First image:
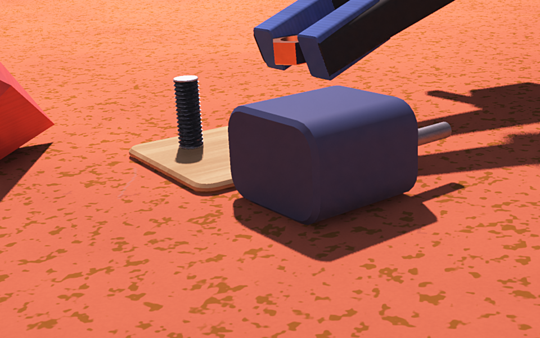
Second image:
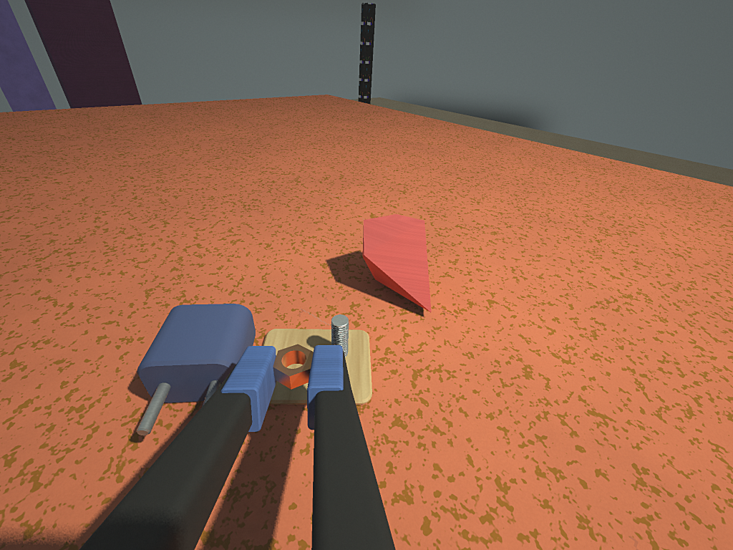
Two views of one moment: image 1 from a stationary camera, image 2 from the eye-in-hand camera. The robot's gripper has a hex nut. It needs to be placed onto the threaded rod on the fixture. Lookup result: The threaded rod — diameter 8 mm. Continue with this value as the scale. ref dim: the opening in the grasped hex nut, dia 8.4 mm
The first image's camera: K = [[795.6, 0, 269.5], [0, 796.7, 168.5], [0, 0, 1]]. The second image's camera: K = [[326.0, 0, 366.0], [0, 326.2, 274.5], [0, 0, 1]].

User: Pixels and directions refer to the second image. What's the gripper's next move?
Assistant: Tilt the hex nut's upper end 2.7 degrees nearer to the camera, pivoting on its leading end. Shift the hex nut 18 mm to the right and 29 mm further from the camera. Then guide it straight on.
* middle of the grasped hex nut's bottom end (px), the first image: (295, 60)
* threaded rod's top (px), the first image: (185, 77)
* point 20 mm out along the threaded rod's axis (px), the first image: (180, 11)
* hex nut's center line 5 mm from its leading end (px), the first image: (294, 44)
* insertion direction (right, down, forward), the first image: [0.05, 0.95, 0.30]
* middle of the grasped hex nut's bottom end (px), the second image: (295, 372)
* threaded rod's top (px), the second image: (340, 320)
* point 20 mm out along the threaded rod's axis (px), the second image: (340, 284)
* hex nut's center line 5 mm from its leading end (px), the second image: (294, 362)
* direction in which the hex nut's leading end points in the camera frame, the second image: [-0.05, 0.84, 0.54]
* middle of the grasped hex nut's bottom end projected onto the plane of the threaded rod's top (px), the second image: (295, 377)
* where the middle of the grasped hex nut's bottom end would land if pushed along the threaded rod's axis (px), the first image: (296, 70)

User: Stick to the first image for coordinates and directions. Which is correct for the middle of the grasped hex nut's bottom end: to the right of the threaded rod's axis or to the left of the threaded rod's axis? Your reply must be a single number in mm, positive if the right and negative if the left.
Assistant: 34

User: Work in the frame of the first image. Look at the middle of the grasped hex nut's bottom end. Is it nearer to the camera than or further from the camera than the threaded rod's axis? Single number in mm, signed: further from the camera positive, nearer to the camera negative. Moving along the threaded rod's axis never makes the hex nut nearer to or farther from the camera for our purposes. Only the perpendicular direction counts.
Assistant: 2

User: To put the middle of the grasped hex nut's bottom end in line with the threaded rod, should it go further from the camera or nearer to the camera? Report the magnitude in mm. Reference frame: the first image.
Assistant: nearer, 2 mm
